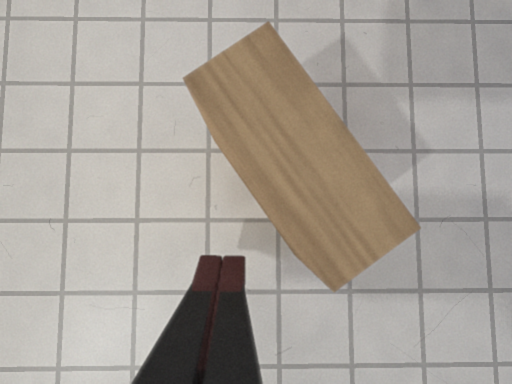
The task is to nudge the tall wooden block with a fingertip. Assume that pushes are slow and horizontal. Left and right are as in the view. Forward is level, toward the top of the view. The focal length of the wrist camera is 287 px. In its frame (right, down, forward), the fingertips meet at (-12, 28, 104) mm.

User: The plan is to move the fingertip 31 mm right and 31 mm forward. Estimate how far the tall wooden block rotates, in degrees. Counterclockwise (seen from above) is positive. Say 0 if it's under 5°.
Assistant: 38

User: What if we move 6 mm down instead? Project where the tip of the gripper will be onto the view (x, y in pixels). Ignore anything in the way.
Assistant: (224, 265)

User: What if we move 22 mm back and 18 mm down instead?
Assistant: (226, 313)

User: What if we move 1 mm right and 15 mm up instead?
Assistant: (221, 277)
